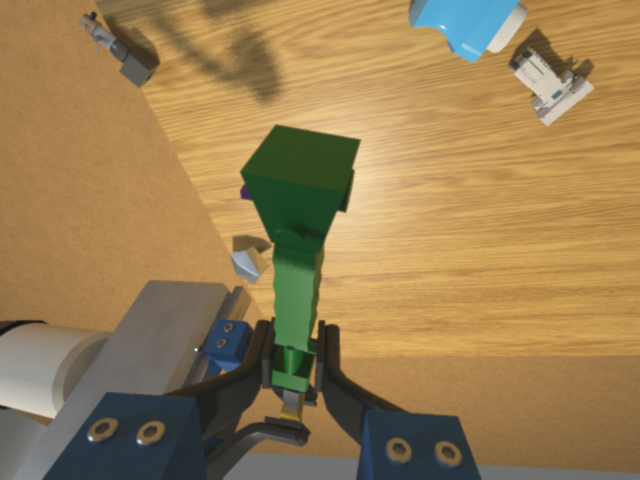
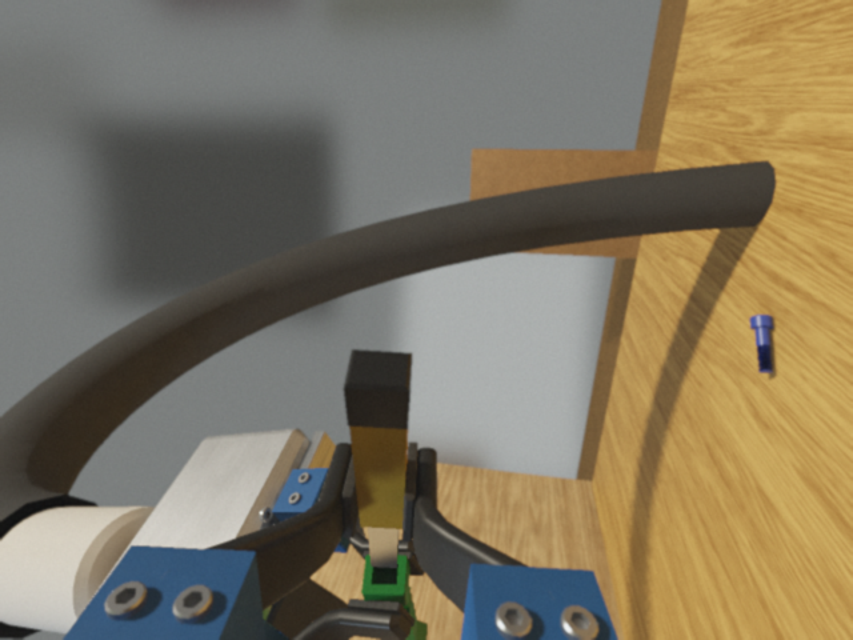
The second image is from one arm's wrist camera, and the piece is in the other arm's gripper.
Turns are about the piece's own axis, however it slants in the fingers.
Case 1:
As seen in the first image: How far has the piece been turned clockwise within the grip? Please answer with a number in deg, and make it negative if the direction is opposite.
10
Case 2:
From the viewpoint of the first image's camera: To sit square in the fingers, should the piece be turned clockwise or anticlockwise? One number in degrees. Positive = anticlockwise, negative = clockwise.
10
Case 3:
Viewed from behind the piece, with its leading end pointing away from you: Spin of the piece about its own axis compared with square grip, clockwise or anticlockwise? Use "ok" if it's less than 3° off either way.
clockwise
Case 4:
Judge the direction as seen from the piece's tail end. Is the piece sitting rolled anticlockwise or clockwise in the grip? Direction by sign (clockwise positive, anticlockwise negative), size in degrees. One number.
10
